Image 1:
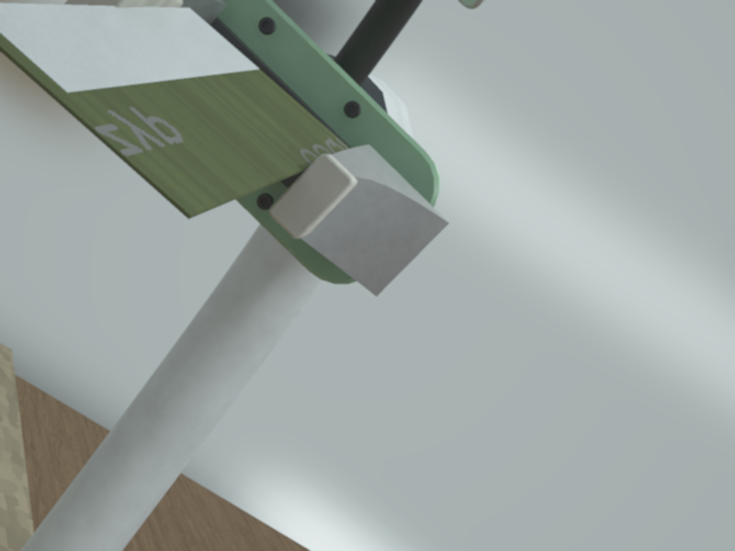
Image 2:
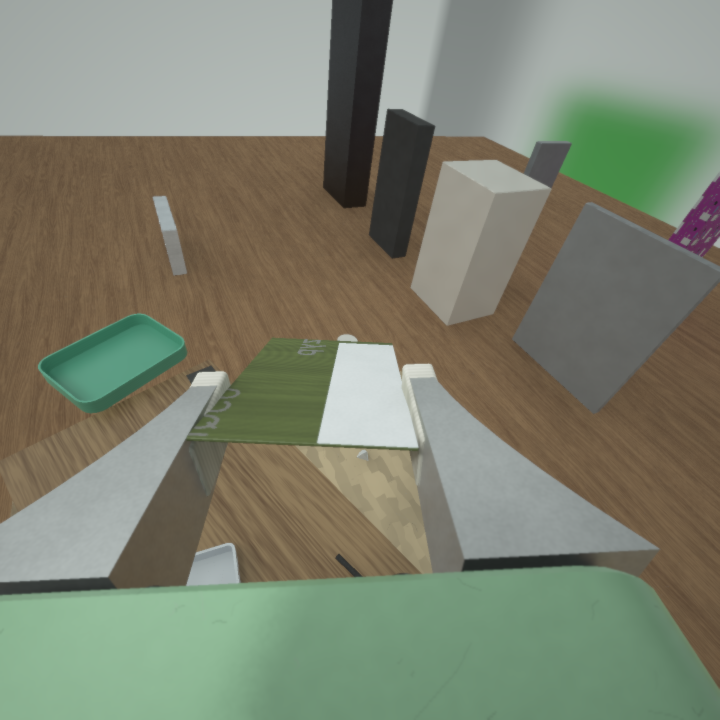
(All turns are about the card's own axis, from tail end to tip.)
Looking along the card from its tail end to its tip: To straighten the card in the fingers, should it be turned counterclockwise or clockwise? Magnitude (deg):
Counterclockwise, 4 degrees
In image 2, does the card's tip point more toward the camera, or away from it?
Away
